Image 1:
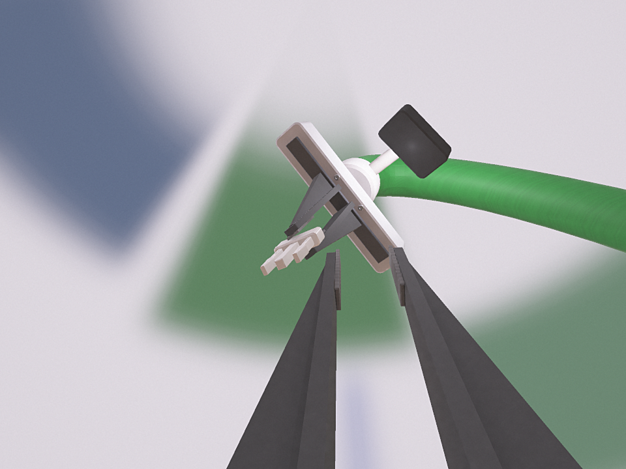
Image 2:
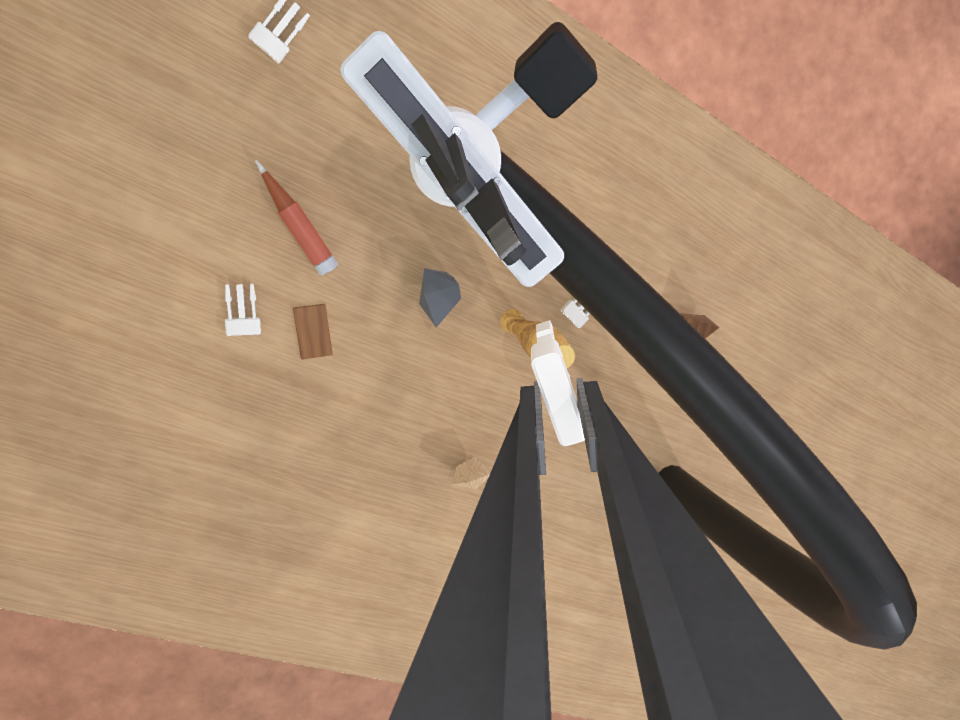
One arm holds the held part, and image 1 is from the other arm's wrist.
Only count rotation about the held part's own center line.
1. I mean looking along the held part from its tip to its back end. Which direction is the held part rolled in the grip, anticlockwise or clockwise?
clockwise
